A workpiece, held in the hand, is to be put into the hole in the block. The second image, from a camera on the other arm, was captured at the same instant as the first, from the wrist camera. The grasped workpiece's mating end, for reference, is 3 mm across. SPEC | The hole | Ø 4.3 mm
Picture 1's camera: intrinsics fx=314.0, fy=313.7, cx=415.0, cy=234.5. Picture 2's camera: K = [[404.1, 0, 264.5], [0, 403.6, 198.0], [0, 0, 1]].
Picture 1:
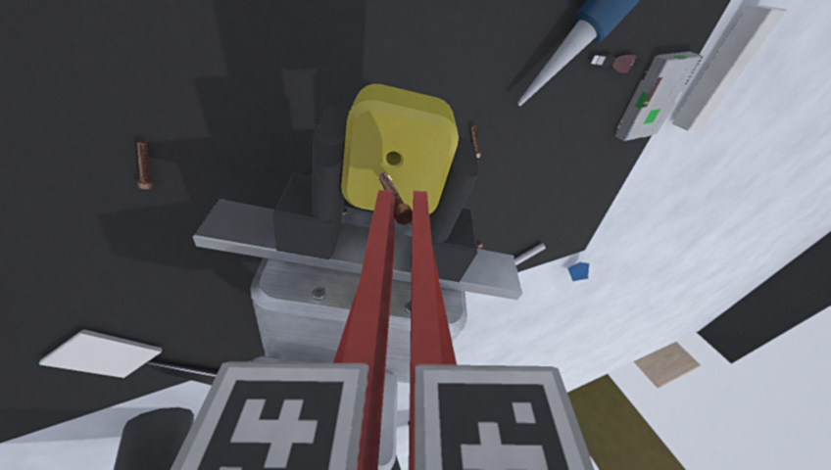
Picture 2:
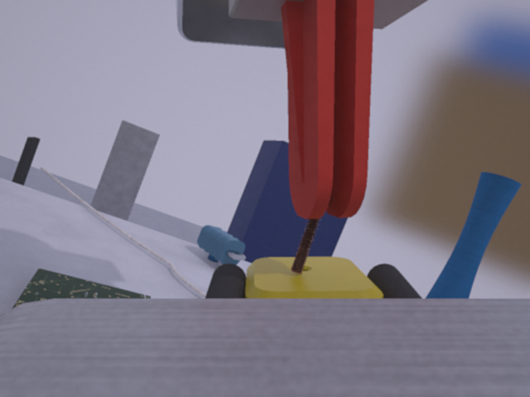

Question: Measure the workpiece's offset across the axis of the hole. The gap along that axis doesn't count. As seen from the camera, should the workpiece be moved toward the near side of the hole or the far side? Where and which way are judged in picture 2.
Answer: far
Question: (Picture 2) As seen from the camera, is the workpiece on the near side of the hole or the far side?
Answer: near
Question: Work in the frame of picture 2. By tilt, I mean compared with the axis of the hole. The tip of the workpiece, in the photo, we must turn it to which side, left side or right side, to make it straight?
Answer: right
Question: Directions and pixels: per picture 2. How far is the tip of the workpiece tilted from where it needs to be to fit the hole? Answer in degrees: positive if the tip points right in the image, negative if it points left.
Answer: -18.8°
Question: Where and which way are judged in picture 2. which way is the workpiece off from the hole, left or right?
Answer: left
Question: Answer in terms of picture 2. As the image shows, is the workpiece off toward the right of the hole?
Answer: No
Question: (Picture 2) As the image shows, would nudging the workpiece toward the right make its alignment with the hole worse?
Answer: No
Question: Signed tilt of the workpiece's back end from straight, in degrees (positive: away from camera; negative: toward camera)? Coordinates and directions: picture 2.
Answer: +5.4°
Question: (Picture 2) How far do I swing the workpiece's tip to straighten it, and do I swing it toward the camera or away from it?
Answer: 5.4°, away from the camera
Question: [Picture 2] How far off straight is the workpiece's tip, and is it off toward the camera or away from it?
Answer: 5.4°, toward the camera
